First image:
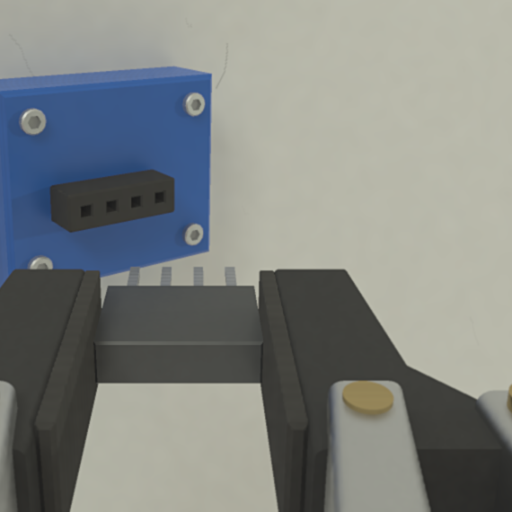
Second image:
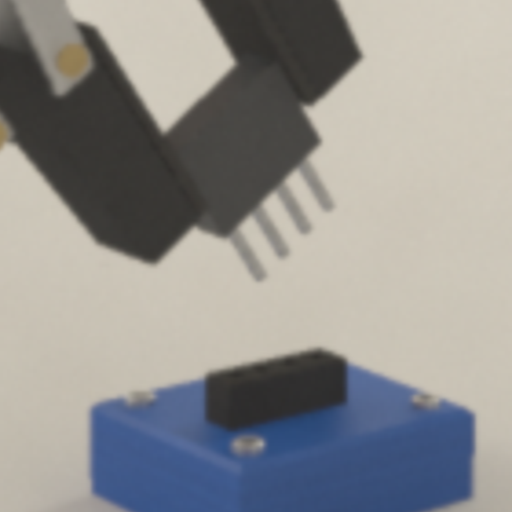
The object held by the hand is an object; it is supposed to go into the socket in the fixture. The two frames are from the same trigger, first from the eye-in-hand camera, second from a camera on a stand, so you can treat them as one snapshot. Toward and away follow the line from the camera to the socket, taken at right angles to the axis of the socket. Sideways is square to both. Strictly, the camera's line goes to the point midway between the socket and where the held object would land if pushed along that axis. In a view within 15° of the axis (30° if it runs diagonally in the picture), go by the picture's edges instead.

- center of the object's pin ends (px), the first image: [182, 270]
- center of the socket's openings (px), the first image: [124, 204]
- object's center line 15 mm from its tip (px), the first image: [180, 314]
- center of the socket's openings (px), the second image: [276, 364]
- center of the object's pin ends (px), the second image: [295, 242]
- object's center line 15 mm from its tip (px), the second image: [251, 169]
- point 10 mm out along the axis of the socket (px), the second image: [277, 301]
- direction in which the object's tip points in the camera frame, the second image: [0.32, 0.68, 0.66]
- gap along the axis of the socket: 20.6 mm
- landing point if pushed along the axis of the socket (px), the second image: [294, 375]
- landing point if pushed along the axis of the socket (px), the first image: [120, 235]
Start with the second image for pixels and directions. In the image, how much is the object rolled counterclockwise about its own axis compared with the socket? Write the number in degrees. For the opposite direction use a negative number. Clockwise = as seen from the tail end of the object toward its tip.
1
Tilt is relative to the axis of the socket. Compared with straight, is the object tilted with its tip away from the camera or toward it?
It's tilted with its tip away from the camera.
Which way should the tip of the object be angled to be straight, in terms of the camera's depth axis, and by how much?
Toward the camera, 25°
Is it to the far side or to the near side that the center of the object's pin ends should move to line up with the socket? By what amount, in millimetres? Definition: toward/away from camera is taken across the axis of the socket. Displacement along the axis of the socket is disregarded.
5.1 mm to the far side
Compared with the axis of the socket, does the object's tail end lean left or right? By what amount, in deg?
25° left
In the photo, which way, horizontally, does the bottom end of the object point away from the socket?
Right
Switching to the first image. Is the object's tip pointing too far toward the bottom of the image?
No
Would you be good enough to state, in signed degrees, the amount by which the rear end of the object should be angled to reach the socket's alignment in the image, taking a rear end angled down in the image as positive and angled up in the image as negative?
-21°
